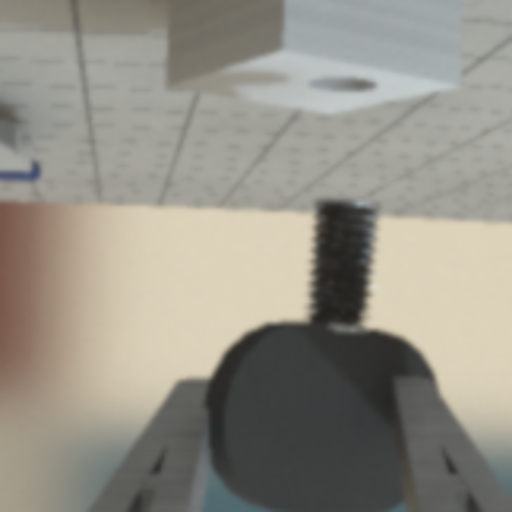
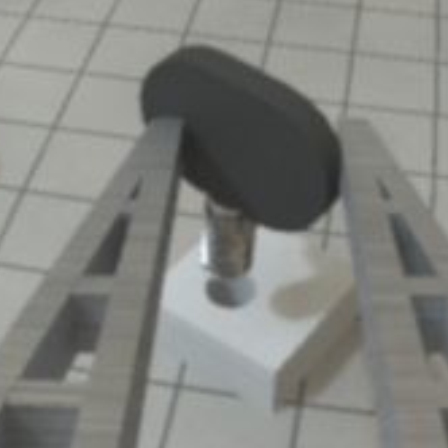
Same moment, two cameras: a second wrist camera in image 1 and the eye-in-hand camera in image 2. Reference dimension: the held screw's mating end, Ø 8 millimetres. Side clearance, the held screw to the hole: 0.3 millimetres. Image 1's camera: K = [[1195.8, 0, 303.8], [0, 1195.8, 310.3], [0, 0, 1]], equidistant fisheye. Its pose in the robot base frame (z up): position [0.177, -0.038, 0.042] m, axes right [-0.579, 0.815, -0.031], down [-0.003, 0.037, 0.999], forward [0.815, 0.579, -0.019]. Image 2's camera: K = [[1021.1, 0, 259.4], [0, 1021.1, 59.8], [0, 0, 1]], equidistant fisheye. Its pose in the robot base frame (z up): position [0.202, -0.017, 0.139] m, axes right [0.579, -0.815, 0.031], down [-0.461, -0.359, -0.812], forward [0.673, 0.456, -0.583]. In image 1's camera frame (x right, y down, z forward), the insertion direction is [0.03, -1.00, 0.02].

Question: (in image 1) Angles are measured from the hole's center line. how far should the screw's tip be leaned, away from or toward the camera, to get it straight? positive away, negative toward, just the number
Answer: -2°

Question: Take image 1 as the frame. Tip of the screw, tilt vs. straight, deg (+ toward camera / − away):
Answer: -2°

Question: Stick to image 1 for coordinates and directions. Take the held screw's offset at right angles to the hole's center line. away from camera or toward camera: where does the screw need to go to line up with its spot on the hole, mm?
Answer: away from camera, 8.4 mm

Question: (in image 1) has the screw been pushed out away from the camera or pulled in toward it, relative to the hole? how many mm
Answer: pulled in toward the camera, 8.4 mm

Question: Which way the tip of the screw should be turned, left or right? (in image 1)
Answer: It should be turned to the left.

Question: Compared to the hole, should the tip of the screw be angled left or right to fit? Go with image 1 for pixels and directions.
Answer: Left.

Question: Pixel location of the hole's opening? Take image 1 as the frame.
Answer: (343, 84)

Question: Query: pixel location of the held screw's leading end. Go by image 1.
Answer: (348, 202)

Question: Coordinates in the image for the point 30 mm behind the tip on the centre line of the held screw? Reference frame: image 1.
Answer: (323, 465)

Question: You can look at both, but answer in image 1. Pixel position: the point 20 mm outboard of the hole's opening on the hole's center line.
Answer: (338, 246)

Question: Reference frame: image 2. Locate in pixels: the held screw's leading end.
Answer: (226, 262)

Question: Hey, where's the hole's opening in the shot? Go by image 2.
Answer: (230, 289)

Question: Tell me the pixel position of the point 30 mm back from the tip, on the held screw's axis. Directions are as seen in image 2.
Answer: (242, 108)

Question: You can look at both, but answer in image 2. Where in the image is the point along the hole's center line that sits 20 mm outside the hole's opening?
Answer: (232, 201)

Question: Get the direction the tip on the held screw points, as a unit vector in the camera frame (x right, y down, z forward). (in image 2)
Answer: [-0.09, 0.79, 0.61]

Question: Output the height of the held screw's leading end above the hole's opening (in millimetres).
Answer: 15.5 mm

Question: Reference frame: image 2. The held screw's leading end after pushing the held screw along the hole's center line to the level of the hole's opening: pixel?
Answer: (225, 328)

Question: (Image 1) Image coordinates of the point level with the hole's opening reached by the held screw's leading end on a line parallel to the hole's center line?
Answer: (351, 70)

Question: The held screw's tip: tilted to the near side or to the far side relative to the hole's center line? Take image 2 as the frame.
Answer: Far side

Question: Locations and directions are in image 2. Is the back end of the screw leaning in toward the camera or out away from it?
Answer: toward
